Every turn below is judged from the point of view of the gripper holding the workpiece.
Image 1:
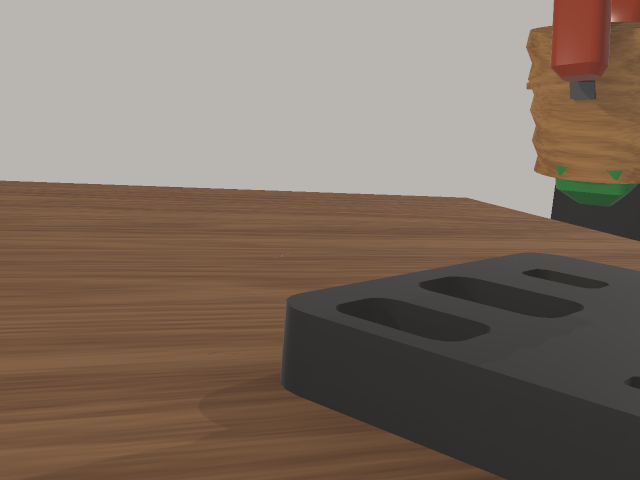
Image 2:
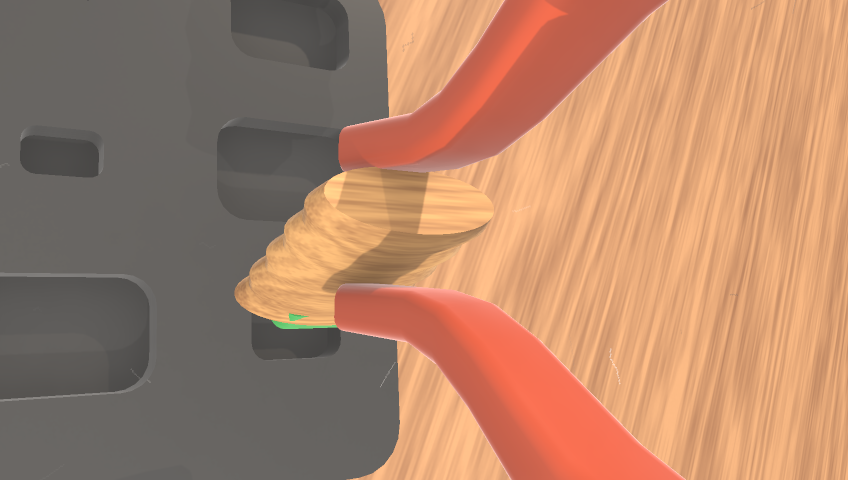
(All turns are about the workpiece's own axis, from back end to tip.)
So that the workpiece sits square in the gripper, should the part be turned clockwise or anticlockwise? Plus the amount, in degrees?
0 degrees
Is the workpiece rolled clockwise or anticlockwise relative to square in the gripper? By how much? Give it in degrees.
0 degrees
